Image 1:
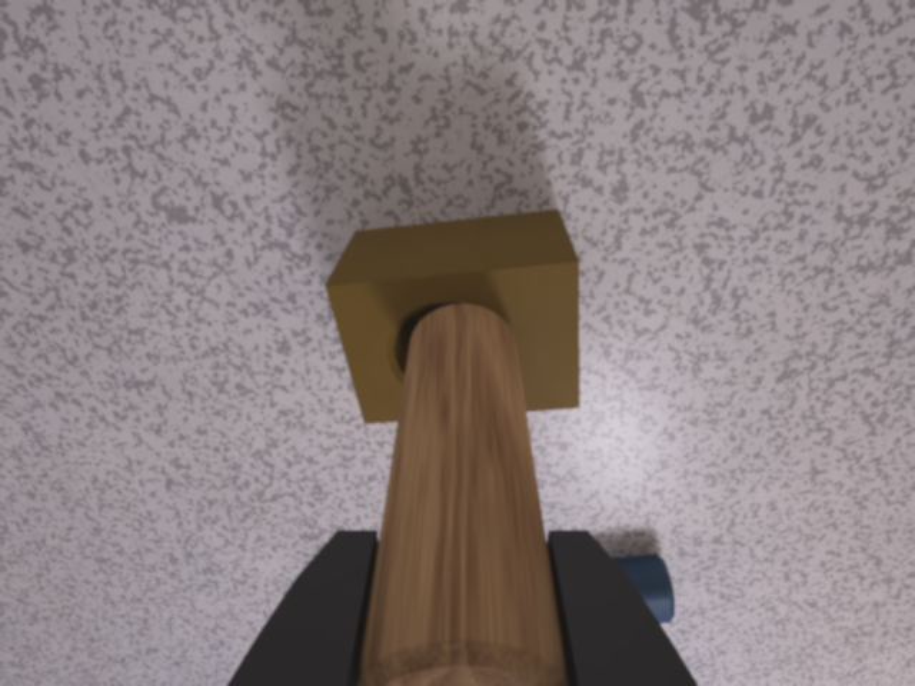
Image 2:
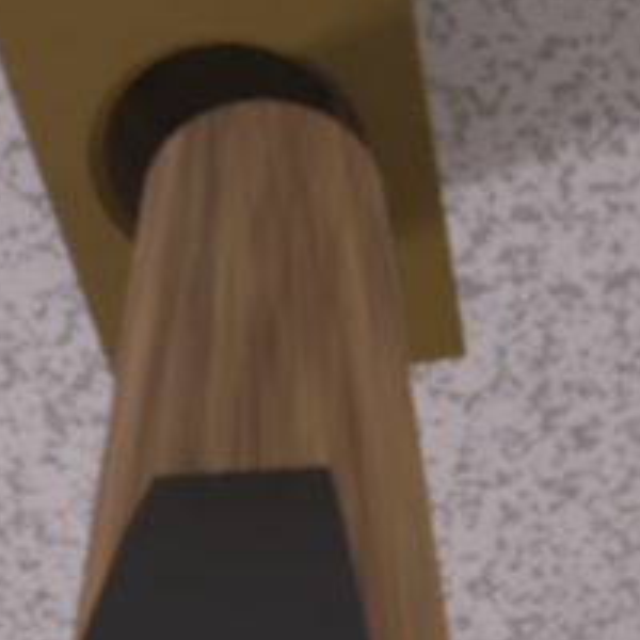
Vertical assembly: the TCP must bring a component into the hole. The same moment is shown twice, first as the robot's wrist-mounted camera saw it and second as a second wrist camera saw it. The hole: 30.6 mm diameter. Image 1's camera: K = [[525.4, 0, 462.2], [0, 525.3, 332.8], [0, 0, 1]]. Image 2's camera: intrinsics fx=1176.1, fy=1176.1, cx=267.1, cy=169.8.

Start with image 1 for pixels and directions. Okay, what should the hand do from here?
Move the component 4 mm to the left and 4 mm further from the camera. Then push it straight in.

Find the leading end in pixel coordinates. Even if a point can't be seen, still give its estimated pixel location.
(462, 346)

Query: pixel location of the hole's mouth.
(447, 355)

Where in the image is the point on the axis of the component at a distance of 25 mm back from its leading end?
(462, 405)

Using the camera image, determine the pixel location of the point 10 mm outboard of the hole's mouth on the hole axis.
(445, 376)

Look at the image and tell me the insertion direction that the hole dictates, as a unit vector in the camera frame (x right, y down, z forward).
[0.03, -0.52, 0.85]

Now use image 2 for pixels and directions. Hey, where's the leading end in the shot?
(263, 196)

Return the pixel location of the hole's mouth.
(227, 162)

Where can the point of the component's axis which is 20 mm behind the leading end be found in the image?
(263, 298)

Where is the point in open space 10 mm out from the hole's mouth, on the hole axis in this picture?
(225, 206)

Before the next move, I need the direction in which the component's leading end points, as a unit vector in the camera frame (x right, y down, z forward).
[0.00, -0.53, 0.85]

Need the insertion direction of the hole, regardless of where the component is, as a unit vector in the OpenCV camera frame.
[-0.01, -0.51, 0.86]

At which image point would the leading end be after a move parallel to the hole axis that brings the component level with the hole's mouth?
(263, 190)

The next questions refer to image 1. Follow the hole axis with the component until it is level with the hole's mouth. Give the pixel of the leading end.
(462, 343)
